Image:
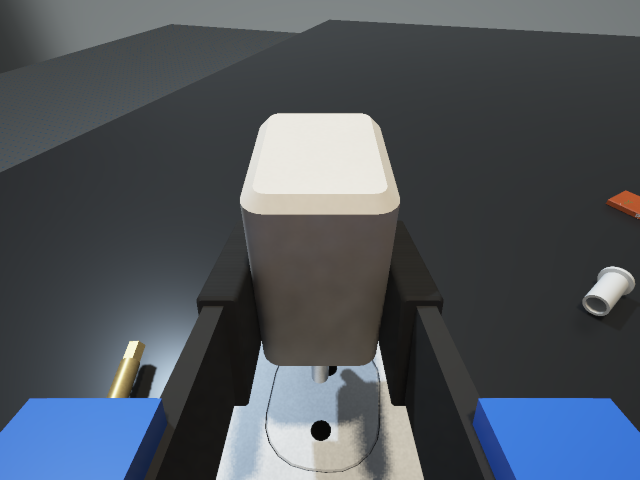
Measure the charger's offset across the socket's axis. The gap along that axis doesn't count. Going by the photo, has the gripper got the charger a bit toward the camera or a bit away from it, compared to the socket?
A bit away from the camera, 6.7 mm.

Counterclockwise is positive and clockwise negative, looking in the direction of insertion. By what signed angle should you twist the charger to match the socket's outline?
-7°

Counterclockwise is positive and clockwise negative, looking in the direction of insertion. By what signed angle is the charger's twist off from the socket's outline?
+7°

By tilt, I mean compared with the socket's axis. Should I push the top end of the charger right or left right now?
Left
